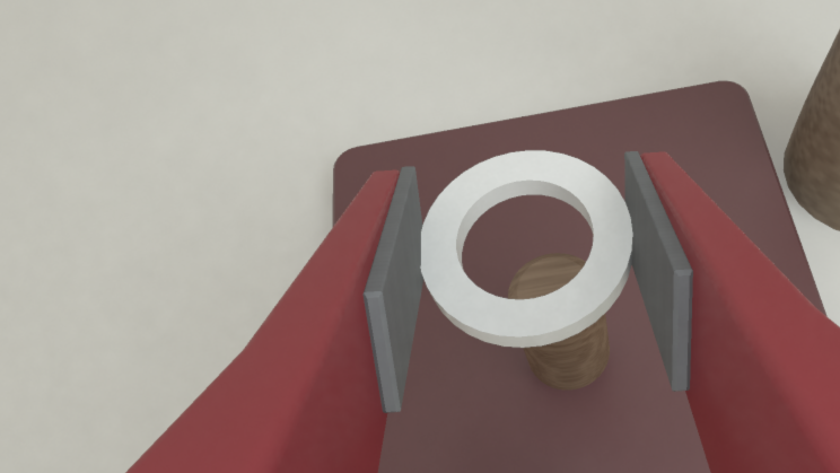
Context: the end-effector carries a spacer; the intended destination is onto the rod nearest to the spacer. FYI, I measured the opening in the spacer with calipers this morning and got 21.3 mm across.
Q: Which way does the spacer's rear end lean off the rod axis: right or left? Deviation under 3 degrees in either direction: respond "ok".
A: ok
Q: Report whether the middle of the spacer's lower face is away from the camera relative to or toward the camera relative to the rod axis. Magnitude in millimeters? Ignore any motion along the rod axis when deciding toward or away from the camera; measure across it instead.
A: Toward, 2 mm
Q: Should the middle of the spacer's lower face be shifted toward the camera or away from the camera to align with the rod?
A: Away
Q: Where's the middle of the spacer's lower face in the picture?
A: [528, 250]
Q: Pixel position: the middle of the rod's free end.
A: [553, 289]
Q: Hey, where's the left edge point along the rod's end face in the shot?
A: [517, 298]
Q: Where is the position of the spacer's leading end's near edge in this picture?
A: [551, 344]
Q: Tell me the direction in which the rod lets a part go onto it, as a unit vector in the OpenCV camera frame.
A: [0.12, 0.52, 0.85]
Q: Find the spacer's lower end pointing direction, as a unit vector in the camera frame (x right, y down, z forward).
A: [0.12, 0.52, 0.85]
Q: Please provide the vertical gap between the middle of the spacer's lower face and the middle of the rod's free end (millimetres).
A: 18 mm
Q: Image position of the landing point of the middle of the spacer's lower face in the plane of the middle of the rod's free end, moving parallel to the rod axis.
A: [541, 300]
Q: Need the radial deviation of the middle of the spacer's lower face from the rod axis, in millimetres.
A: 3 mm
